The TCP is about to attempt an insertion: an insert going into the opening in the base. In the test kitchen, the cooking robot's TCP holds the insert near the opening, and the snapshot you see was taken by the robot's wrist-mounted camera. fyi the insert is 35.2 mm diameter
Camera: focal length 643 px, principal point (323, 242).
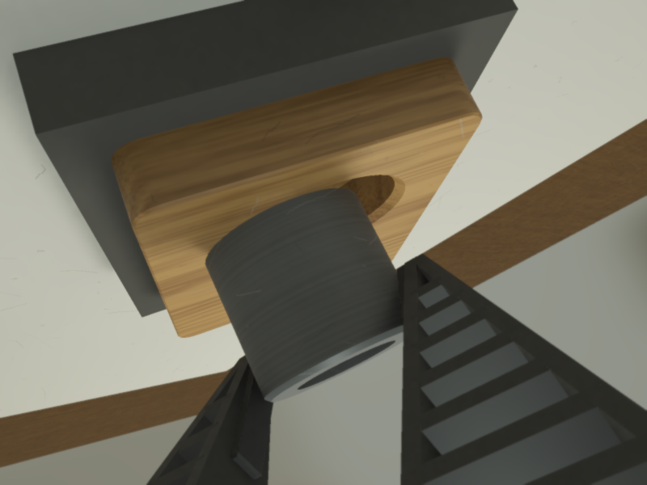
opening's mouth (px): (328, 219)
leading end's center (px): (282, 233)
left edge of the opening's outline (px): (258, 248)
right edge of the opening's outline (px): (397, 190)
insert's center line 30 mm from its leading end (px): (345, 361)
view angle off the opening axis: 71°
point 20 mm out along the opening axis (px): (361, 297)
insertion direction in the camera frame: [-0.37, -0.88, 0.30]
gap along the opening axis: 3.3 mm
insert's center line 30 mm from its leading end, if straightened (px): (335, 365)
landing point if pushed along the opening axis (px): (277, 219)
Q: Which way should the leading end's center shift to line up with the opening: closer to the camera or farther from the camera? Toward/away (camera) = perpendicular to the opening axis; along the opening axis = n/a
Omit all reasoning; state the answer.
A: farther
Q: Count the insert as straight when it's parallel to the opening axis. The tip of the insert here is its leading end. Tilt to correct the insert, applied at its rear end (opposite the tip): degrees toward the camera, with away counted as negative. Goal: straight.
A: 2°
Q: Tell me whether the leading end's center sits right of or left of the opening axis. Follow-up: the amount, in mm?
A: left, 10.5 mm
